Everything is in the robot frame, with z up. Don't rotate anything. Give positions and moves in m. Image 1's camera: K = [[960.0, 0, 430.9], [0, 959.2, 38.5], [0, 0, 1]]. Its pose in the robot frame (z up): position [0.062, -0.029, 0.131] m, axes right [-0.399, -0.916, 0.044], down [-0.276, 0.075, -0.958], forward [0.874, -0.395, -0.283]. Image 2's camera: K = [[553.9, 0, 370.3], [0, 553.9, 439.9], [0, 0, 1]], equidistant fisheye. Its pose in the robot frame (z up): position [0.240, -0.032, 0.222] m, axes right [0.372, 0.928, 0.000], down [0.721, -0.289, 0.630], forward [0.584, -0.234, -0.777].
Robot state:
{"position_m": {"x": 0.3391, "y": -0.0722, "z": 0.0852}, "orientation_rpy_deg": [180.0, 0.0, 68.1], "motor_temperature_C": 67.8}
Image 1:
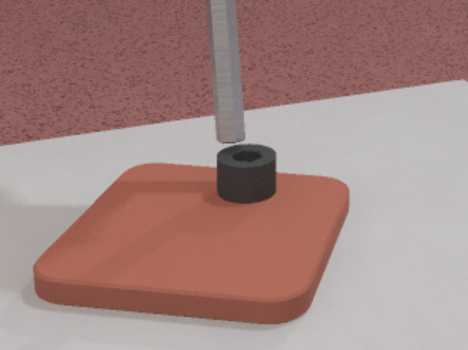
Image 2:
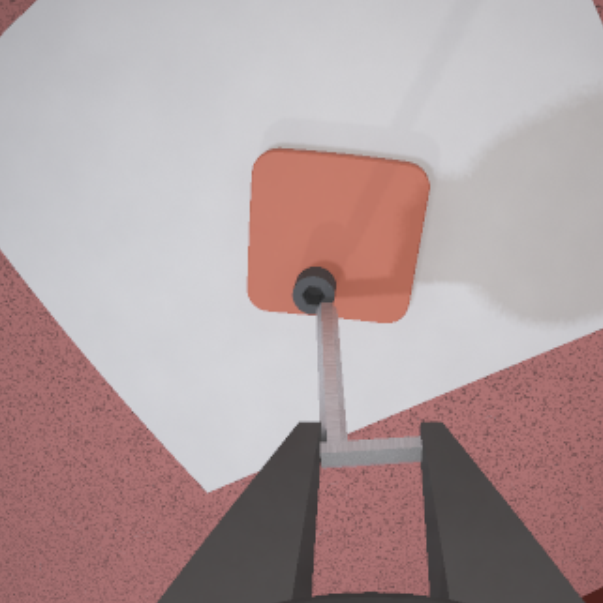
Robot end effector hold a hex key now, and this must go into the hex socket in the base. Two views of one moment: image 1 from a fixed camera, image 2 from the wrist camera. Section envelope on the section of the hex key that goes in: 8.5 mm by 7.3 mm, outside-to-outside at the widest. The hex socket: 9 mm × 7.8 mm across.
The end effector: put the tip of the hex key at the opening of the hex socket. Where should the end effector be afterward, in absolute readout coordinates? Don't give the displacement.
{"x": 0.3325, "y": -0.0752, "z": 0.0830}
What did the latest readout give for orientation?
[180.0, 0.0, 68.1]
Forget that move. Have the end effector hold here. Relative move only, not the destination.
{"x": 0.0000, "y": 0.0000, "z": 0.0000}
